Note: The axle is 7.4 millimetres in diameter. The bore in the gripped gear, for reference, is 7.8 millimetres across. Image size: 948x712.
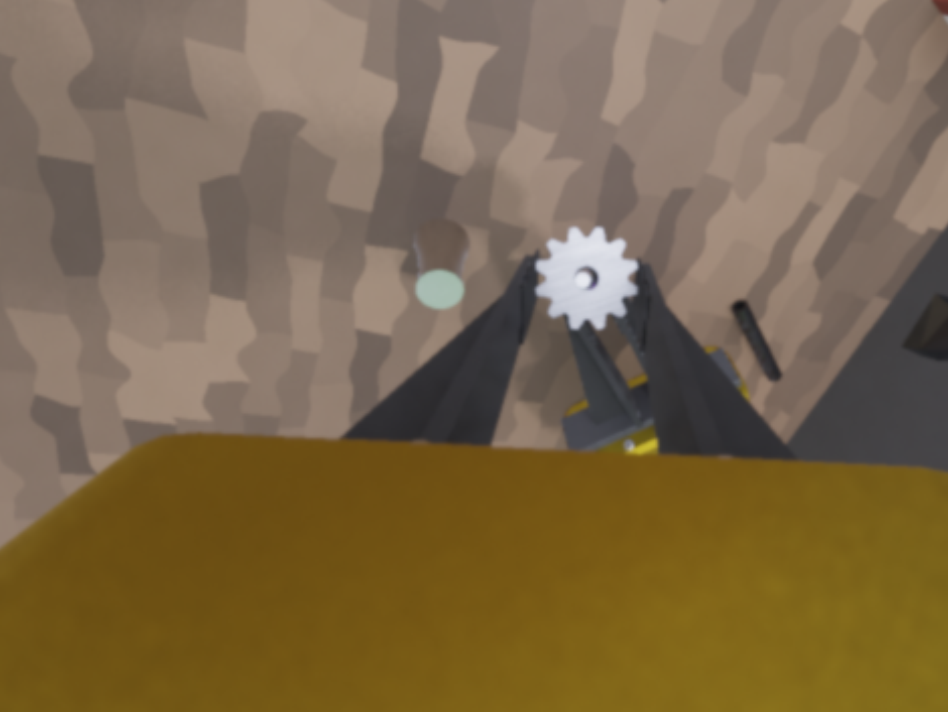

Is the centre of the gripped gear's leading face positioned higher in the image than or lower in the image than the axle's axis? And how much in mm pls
lower, 0.2 mm
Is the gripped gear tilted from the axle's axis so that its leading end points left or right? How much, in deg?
0°
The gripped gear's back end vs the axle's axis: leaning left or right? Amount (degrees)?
0°
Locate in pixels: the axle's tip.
(582, 280)
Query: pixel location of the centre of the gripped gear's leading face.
(586, 280)
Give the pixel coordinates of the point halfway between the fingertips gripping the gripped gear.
(587, 276)
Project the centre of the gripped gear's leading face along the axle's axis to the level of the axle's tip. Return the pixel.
(586, 280)
